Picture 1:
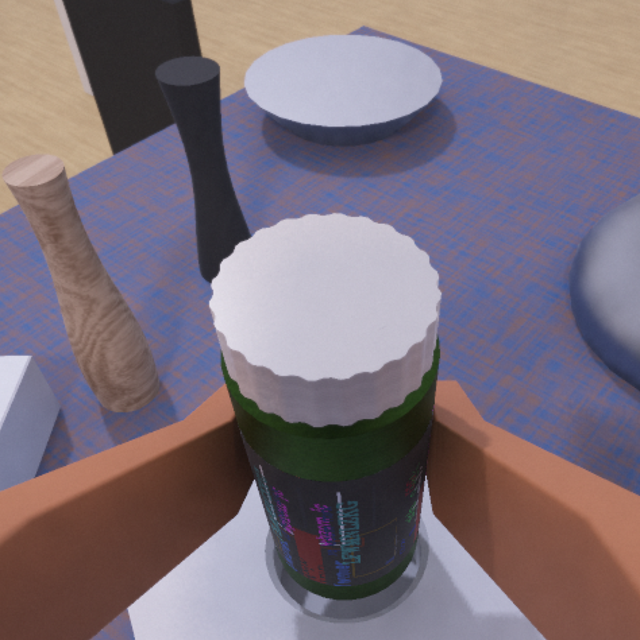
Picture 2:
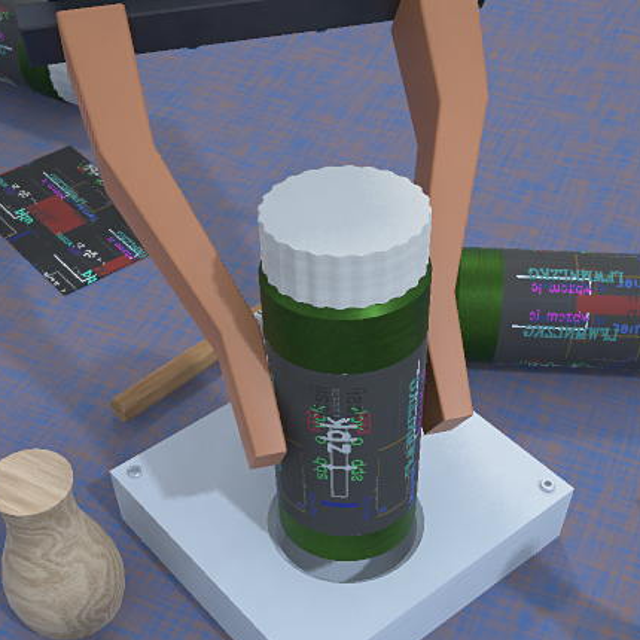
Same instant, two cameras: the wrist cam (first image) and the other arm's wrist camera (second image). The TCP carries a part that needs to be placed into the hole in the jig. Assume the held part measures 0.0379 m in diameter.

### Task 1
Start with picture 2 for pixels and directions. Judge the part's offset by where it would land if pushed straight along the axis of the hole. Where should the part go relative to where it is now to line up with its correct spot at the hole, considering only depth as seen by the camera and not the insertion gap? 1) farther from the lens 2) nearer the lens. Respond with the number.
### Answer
1
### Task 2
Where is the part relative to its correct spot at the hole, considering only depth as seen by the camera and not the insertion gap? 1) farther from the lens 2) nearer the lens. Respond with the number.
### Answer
2
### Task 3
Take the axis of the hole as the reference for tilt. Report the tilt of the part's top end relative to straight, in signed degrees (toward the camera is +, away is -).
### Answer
-4°
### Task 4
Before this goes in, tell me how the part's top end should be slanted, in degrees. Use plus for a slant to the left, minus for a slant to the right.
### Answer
-2°
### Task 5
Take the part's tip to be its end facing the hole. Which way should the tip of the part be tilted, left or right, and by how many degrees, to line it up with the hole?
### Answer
Left, 2 degrees
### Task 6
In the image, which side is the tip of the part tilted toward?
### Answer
Right
